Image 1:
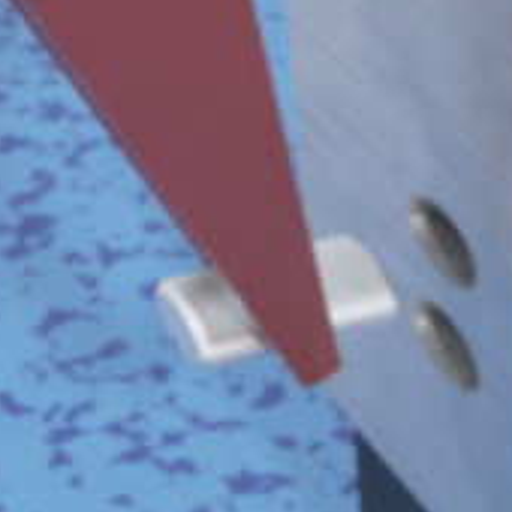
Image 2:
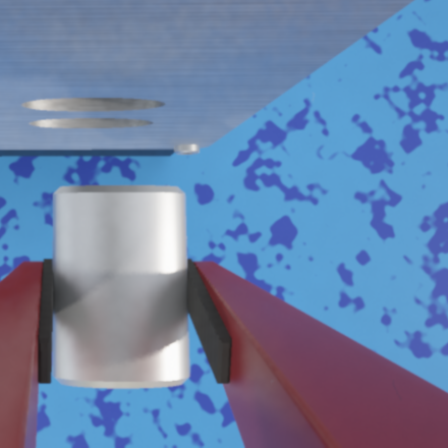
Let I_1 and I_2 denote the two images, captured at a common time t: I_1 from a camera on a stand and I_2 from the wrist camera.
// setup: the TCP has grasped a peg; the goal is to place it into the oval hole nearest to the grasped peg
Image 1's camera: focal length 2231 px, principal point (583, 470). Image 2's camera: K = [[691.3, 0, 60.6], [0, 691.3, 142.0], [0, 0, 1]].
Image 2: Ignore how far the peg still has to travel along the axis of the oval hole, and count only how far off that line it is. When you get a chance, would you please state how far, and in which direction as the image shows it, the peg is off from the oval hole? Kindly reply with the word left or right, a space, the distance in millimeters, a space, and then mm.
right 4.2 mm

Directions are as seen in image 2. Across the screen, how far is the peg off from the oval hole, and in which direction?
4.2 mm to the right

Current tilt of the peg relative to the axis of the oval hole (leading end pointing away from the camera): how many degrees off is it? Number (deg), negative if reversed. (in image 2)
0

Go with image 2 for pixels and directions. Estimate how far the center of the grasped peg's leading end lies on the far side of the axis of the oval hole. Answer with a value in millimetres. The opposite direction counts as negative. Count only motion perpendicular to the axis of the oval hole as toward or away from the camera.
0.4
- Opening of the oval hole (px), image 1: (441, 241)
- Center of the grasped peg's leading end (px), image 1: (372, 275)
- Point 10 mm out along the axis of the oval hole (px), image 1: (382, 257)
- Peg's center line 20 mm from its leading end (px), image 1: (249, 308)
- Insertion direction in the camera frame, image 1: [0.87, -0.28, 0.40]
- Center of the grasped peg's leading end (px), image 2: (119, 186)
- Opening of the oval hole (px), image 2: (92, 104)
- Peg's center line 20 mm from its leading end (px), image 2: (120, 311)
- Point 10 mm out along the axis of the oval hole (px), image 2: (93, 164)
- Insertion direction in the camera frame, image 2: [0.00, -0.99, 0.14]
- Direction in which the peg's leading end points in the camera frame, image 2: [0.00, -0.99, 0.14]
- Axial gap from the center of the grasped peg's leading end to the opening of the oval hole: 13.7 mm
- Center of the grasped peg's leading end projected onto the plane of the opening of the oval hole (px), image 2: (118, 105)
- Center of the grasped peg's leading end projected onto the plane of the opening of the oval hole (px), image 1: (453, 254)
